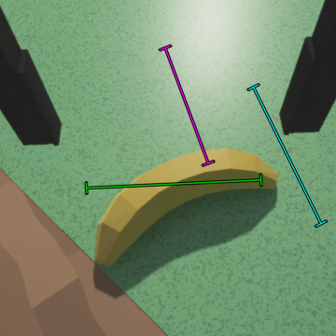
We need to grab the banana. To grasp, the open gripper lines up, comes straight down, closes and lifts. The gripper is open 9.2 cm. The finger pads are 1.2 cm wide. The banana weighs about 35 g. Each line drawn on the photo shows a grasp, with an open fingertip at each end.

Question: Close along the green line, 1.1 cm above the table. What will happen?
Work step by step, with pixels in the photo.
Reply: Open fingertips: (86, 188) and (260, 179)
Way in: a finger hits the banana at (262, 167).
Answer: A finger hits the banana on the way in.
